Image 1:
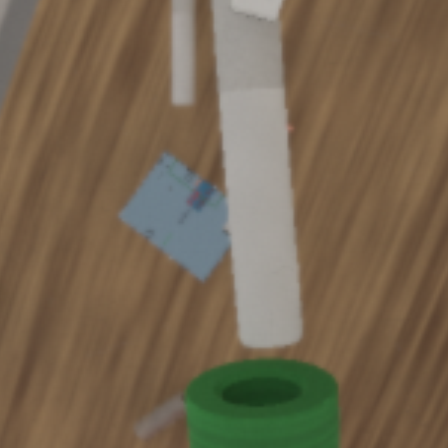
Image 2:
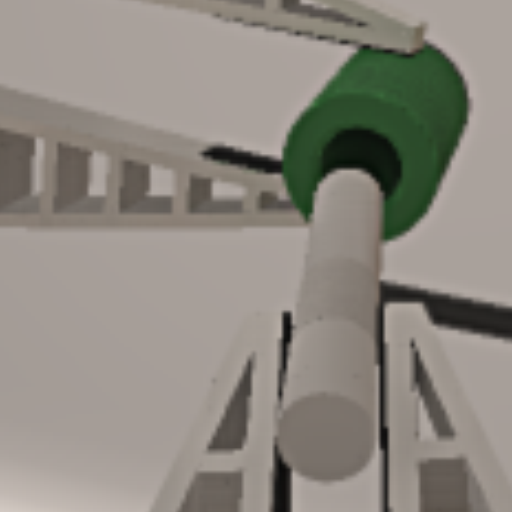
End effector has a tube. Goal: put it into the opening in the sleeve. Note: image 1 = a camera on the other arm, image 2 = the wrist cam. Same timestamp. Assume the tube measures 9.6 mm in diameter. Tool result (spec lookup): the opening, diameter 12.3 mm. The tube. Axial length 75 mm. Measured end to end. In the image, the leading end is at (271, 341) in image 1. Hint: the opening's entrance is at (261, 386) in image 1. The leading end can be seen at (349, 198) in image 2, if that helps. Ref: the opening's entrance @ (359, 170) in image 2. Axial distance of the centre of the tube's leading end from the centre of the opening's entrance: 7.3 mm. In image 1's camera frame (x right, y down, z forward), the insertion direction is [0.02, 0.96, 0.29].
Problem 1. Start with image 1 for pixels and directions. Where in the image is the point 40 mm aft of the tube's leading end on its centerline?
(250, 75)
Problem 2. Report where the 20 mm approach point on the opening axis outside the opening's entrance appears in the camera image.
(254, 261)
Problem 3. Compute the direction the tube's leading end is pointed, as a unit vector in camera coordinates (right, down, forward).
[0.07, 0.99, 0.13]
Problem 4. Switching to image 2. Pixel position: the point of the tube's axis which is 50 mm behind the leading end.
(335, 335)
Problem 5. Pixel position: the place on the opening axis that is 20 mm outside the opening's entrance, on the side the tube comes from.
(330, 215)
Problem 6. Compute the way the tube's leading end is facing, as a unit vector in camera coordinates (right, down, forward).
[-0.03, -0.13, 0.99]
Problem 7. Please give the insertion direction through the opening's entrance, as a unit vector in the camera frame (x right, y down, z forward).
[0.14, -0.15, 0.98]
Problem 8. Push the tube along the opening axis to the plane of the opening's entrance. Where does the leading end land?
(358, 182)
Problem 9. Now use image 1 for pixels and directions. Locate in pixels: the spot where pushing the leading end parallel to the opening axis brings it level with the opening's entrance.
(274, 385)
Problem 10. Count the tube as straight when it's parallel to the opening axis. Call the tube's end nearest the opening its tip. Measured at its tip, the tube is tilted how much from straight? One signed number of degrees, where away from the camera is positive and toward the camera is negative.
-9.5°
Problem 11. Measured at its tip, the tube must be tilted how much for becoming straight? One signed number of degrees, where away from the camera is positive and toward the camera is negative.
+9.5°
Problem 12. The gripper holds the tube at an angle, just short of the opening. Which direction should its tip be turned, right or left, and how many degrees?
Left, 1.9 degrees
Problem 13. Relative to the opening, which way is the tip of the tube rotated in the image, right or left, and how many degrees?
Right, 1.9 degrees
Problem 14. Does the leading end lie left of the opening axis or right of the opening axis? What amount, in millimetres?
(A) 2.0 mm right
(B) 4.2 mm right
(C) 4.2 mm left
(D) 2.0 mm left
A
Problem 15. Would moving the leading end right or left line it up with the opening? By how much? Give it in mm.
Left, 2.0 mm
